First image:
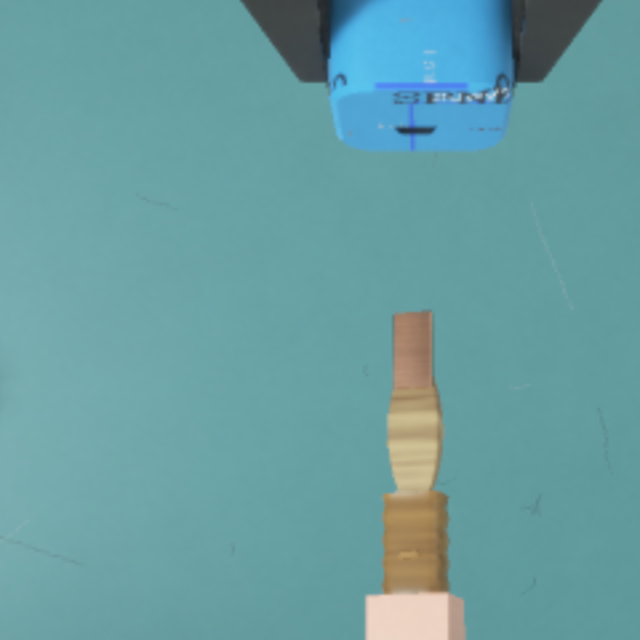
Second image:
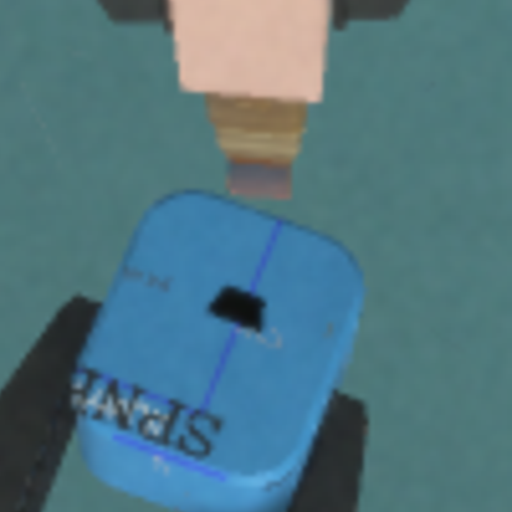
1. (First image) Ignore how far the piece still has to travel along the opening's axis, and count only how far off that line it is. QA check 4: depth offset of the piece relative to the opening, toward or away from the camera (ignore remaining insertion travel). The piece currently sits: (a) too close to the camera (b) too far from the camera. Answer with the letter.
b

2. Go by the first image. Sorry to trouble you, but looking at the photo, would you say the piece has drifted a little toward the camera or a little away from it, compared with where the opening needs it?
away

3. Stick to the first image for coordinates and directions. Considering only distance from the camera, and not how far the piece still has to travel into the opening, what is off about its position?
It is too far from the camera

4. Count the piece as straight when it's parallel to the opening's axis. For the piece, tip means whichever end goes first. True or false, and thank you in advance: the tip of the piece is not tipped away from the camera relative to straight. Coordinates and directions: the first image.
False

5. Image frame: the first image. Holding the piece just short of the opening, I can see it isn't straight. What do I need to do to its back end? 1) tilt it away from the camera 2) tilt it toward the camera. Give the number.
1

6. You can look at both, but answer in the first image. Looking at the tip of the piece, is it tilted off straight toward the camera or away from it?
Away
